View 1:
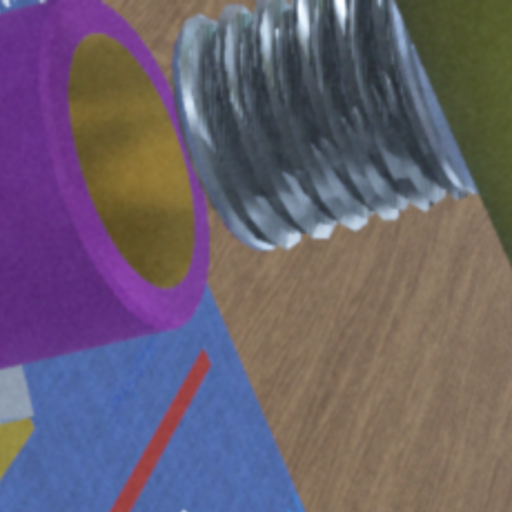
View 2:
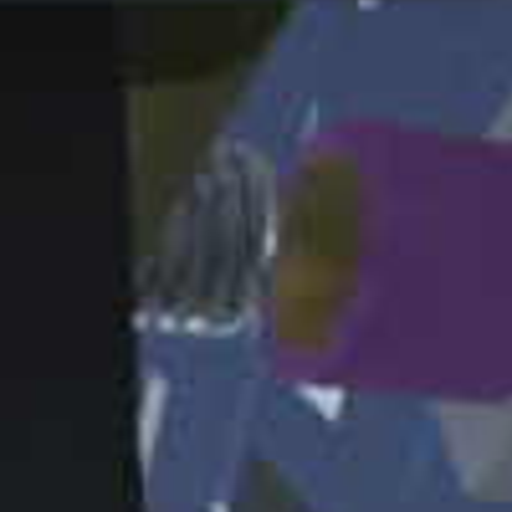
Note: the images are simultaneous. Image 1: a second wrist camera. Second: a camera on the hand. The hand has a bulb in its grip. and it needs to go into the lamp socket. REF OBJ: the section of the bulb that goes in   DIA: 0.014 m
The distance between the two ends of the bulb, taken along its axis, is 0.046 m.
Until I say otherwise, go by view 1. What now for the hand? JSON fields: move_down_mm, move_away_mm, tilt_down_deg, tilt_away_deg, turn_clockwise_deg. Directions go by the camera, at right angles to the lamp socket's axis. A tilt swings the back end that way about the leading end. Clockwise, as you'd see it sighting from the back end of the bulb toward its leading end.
{"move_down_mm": 0.0, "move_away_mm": 0.1, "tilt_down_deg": 1, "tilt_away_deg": 0, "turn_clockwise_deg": 0}
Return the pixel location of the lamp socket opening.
[135, 162]
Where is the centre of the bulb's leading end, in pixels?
[225, 138]
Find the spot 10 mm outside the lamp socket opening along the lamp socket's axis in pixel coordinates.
[293, 121]
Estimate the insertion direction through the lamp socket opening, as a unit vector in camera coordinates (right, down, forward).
[-0.96, 0.18, 0.21]
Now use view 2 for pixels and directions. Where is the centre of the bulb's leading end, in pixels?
[242, 244]
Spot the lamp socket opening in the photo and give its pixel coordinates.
[312, 253]
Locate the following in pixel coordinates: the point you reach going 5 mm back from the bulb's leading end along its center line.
[180, 237]
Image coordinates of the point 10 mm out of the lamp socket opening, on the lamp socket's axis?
[189, 238]
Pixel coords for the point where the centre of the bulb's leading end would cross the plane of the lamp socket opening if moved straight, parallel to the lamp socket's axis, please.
[313, 253]
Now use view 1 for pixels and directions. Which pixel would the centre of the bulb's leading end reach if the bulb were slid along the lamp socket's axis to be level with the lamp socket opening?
[134, 161]
